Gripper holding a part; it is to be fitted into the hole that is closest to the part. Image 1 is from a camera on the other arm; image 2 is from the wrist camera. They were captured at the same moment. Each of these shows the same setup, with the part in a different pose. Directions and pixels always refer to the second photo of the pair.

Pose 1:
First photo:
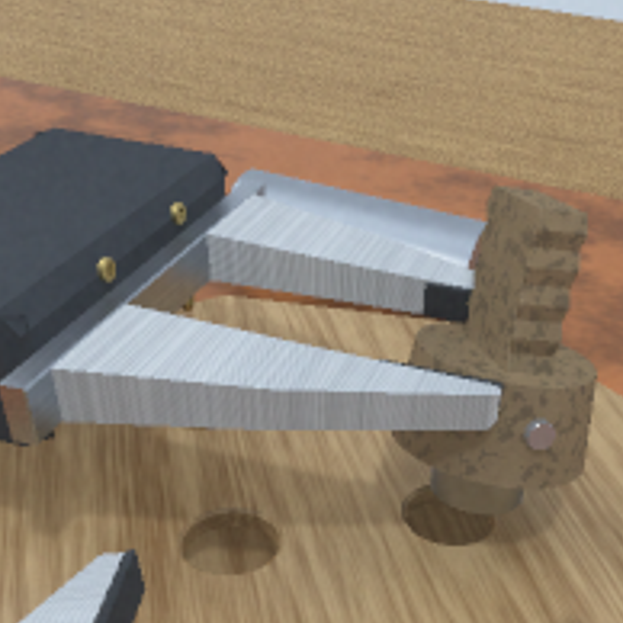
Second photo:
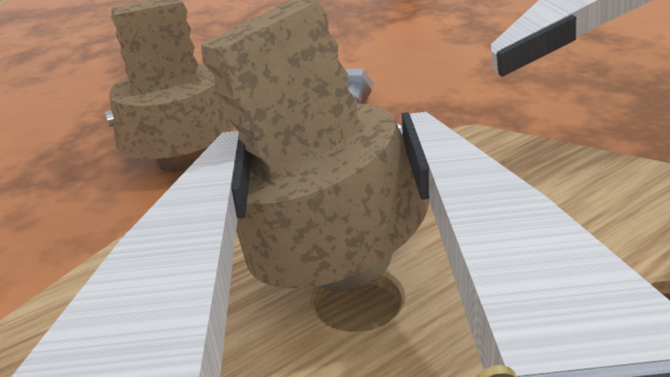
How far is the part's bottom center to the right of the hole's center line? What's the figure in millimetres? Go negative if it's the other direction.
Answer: -0.6
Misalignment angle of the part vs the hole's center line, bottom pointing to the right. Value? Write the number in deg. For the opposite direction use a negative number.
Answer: 13
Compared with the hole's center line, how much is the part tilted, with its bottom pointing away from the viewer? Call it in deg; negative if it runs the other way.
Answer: -2

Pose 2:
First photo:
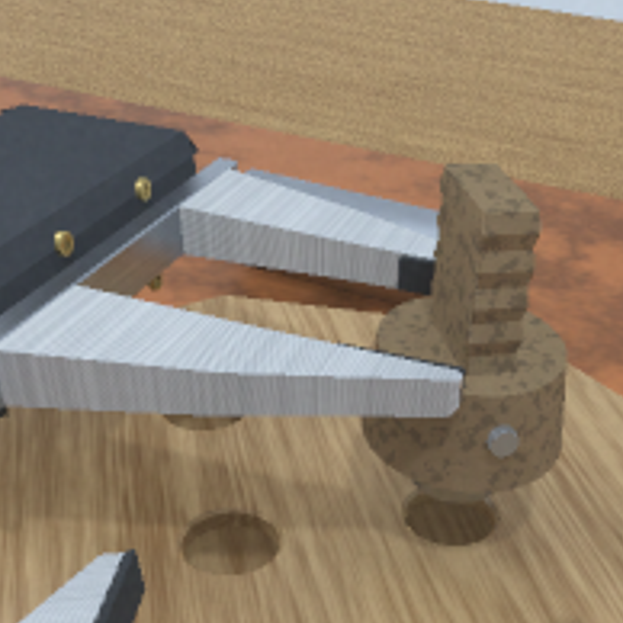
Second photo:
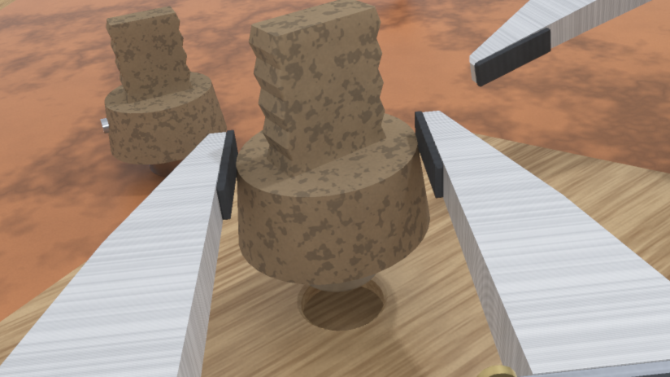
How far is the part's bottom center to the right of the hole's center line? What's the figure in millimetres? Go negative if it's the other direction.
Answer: 0.0
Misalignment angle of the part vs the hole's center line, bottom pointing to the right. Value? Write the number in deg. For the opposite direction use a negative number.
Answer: 0
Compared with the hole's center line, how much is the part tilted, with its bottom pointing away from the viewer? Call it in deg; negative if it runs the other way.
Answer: 0

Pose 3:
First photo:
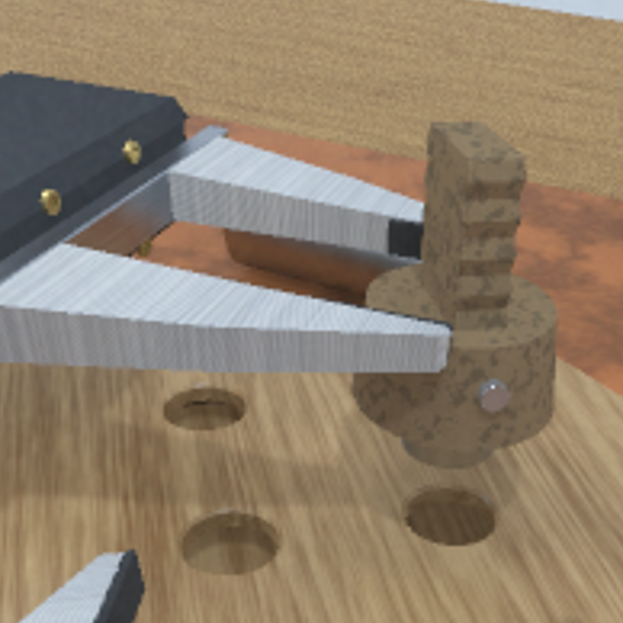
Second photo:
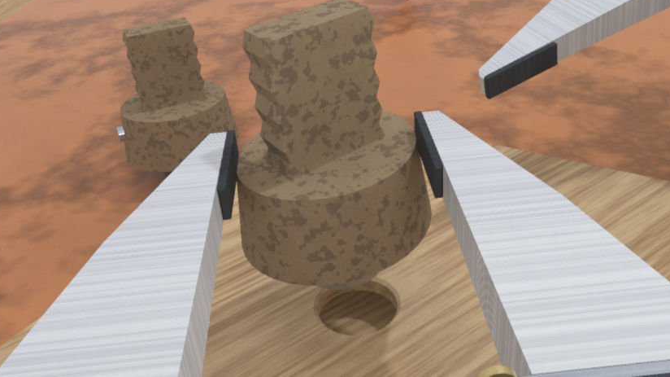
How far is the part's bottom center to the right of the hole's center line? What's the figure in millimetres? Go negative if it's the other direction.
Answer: -2.9
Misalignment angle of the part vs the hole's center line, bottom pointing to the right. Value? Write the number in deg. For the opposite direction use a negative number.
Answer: 2
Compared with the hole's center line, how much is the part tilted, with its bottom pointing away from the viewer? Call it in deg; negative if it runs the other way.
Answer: 1
